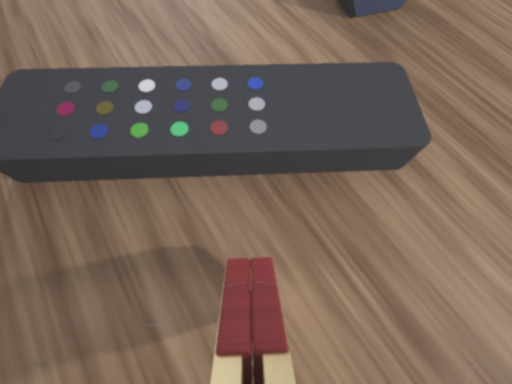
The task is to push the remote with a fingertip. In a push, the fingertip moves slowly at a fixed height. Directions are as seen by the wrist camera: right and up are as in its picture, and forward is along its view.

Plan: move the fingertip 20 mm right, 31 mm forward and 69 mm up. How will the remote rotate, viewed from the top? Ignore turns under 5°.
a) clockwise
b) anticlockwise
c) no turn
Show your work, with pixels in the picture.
The push goes from (250, 283) to (292, 116).
In the picture, it goes mostly up.
The center of mass is at (213, 120).
The push's line passes right of the center of mass.
Pushing up, right of the center of mass, turns it counterclockwise.
Answer: b
